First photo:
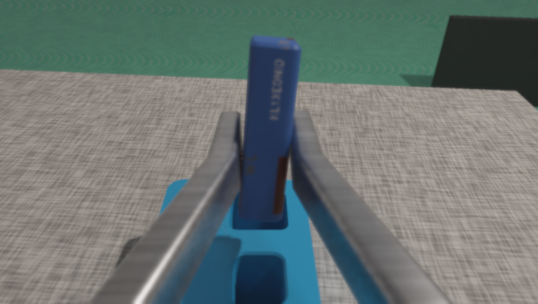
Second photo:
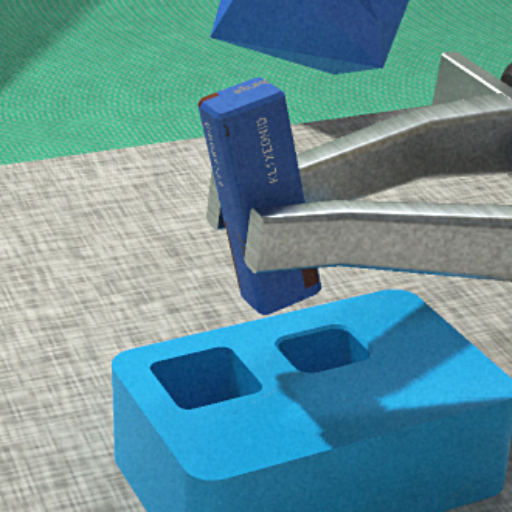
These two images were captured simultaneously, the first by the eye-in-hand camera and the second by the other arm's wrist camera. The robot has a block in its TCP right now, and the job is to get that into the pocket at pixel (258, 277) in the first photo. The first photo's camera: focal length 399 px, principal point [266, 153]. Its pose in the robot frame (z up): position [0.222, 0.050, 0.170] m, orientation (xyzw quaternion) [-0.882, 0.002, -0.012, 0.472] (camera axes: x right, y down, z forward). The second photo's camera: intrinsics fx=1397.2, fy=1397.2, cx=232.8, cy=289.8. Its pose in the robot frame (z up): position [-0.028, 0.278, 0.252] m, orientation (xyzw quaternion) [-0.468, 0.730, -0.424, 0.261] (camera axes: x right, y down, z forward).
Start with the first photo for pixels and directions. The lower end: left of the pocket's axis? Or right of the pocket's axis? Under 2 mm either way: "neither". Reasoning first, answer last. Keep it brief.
Lower end at [259, 208], pocket at [258, 277]
Gap along the axis ≈ 17.9 mm
Pushed straight in, it lands at [259, 248]
Its miss has a component of 0.3 px right
Scale that way ≈ 3.05 px/mm
Offset = 0.3 / 3.05 = 0.1 mm
So: neither
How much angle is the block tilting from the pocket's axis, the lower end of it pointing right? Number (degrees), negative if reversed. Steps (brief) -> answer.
Lower end at [259, 208]
50 mm back along its center line: [274, 46]
If it were straight, that would be at [261, 55]
The difference has a component of 13.3 px right
At about 3.89 px/mm, that's 13.3 / 3.89 = 3.4 mm
Its top leans asin(3.4 / 50) = 4° that way, so its lower end points left
So: -4
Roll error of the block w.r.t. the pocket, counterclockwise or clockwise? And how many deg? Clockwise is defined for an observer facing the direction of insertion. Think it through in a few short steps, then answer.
Across its lower end, its midline runs from [241, 207] to [277, 209]
Matched to the pocket, that would run from [241, 207] to [277, 209]
So it's rolled about 0°
So: 0 deg
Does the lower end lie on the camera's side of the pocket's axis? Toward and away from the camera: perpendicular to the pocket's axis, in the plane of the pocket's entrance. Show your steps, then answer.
The first photo: lower end at [259, 208], pocket at [258, 277]
The second photo: lower end at [281, 294], pocket at [323, 347]
Let g be the gap along the axis, d the offset away from the first photo's camera, and s the offset to the right in the first photo
s ≈ 0.1 mm
In the first photo it looks 20.7 mm out along the axis: 0.63 g + 0.78 d = 20.7
In the second photo it looks 11.9 mm out along the axis: 0.84 g - 0.27 d + 0.47 s = 11.9
Solving: g = 18.0 mm, d = 12.0 mm
So: No
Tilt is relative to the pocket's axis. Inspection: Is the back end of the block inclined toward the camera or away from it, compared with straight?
The back end is inclined 11° away from the camera.
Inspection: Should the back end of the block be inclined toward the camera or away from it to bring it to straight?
The back end should be inclined 11° toward the camera.
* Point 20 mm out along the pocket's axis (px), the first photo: [259, 231]
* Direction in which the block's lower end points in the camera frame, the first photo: [-0.09, 0.92, 0.38]
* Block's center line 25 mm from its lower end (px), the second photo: [262, 202]
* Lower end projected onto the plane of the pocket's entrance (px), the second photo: [279, 358]
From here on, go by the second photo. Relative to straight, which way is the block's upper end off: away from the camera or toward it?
Its upper end is off toward the camera.
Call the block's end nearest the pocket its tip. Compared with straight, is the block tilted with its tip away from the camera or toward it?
It's tilted with its tip away from the camera.
